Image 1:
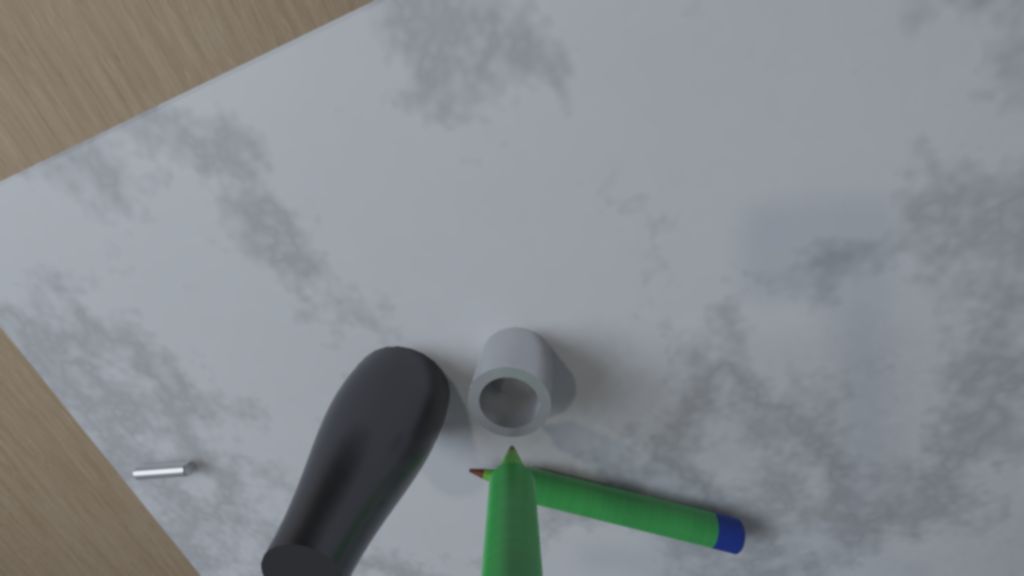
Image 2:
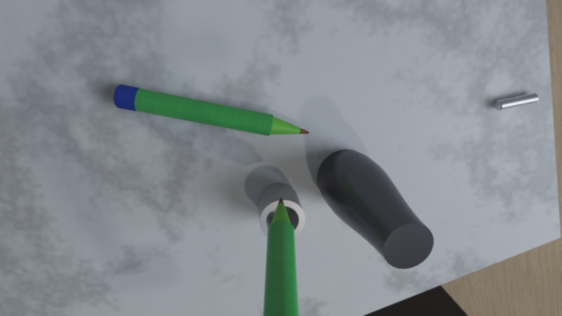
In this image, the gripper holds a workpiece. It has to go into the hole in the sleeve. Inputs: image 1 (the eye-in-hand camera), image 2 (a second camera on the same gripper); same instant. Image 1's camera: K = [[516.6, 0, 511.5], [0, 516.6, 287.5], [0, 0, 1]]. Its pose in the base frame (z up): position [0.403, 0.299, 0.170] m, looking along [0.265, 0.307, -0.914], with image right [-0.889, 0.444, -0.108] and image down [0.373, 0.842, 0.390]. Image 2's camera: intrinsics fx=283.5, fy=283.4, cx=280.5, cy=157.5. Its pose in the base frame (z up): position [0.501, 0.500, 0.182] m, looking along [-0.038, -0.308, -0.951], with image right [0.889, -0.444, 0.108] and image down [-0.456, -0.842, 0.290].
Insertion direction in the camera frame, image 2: [-0.11, -0.29, 0.95]
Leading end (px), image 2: (281,198)
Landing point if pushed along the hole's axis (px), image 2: (280,196)
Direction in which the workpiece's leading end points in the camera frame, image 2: [0.00, -0.54, 0.84]
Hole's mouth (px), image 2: (282,221)
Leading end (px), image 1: (511,447)
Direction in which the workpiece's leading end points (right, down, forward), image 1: [0.00, -0.13, 0.99]
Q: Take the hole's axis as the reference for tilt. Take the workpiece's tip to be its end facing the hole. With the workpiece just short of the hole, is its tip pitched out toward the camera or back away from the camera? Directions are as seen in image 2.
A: Out toward the camera
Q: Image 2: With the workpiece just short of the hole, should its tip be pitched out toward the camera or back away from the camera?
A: Back away from the camera
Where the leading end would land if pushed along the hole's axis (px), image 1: (512,442)
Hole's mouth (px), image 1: (509,403)
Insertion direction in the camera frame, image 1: [0.11, -0.39, 0.91]
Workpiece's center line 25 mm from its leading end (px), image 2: (281,225)
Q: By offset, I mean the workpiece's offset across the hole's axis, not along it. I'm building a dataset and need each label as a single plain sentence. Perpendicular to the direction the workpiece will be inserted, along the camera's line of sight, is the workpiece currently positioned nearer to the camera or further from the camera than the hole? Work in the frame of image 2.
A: It is positioned nearer to the camera.
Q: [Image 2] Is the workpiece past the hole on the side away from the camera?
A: No
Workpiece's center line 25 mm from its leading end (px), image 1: (511,478)
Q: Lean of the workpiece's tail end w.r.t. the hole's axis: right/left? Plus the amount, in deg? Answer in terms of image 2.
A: 9° left
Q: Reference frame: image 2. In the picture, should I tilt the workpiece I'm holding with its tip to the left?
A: Yes
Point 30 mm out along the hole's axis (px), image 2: (288,245)
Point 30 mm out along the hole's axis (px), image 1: (499,455)
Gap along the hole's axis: 2.9 mm
